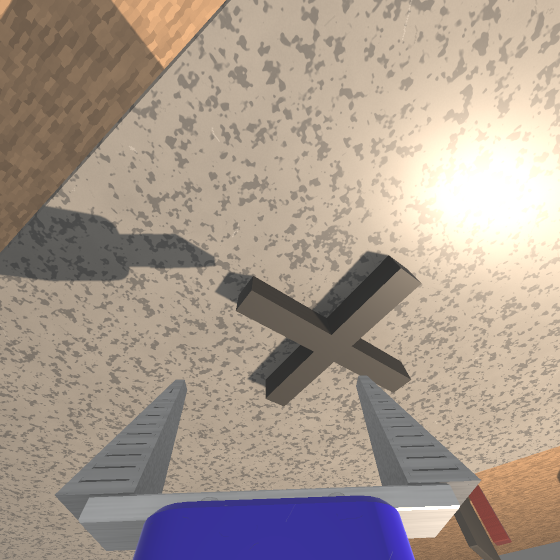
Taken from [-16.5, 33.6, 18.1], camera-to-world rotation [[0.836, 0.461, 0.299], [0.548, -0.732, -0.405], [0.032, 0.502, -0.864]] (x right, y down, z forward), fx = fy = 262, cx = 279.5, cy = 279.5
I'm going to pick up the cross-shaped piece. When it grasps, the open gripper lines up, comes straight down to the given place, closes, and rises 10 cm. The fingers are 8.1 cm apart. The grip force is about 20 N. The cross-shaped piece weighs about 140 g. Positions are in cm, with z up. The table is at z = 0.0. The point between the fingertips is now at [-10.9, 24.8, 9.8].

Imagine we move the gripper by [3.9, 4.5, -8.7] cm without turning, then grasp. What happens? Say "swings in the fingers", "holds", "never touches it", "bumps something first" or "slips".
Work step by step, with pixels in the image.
Open fingertips: [294, 266] and [403, 265]
Their height above the table: 1.1 cm
Way in: a finger hits the cross-shaped piece at [413, 277].
Answer: bumps something first

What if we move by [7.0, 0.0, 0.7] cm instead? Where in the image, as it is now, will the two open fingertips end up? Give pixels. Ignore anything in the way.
[308, 442] and [459, 437]

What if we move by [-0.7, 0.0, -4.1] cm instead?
[193, 321] and [328, 319]

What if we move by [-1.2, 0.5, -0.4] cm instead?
[168, 361] and [343, 358]

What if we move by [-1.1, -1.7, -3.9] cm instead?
[175, 339] and [307, 337]

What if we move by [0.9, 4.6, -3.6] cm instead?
[256, 283] and [407, 281]

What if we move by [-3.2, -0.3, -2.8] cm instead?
[141, 322] and [294, 320]

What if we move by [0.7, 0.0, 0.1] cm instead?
[199, 391] and [368, 388]

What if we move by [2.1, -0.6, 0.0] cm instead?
[221, 405] and [381, 401]
